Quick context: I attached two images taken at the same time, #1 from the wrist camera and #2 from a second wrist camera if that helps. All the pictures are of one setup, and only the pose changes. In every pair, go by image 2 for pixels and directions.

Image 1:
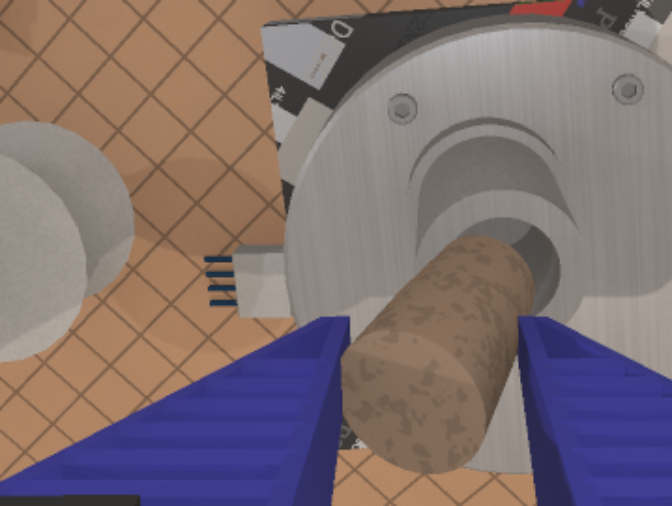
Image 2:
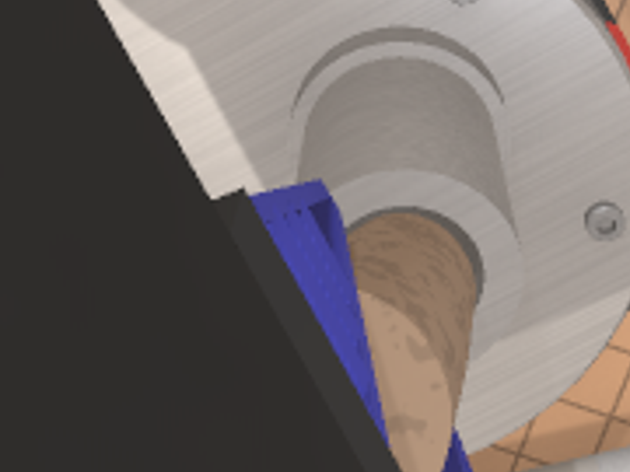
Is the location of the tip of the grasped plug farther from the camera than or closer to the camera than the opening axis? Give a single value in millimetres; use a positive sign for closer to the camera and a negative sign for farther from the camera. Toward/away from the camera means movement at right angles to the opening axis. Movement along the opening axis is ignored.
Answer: 3.2
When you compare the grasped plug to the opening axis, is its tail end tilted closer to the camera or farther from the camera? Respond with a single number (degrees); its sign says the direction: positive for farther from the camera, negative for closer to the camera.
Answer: -18
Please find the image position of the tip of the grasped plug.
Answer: [403, 287]

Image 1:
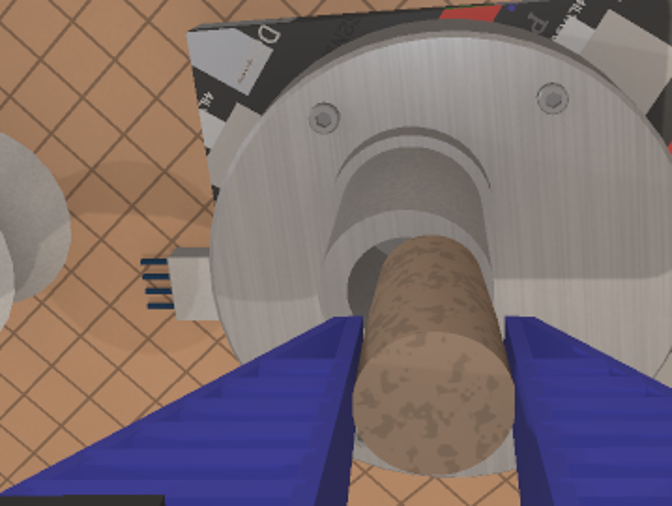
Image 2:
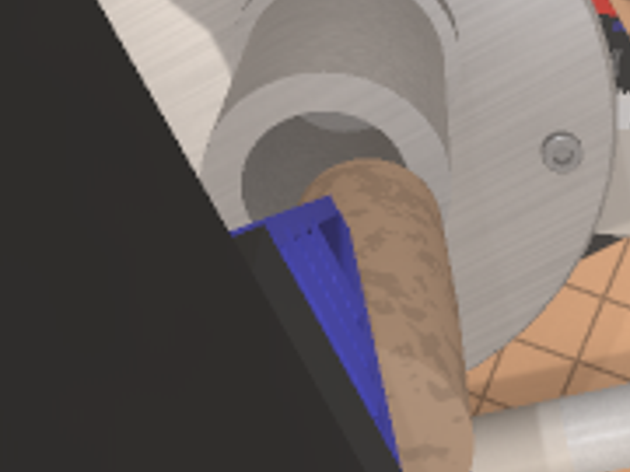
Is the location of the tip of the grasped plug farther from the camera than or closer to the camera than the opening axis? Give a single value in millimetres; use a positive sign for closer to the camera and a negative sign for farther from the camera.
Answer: -1.3
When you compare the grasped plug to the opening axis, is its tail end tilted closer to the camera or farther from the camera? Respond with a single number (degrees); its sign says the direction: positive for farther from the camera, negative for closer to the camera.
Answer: 1
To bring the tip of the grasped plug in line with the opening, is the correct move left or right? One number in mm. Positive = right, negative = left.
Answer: -4.5
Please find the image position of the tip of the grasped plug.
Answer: [368, 223]
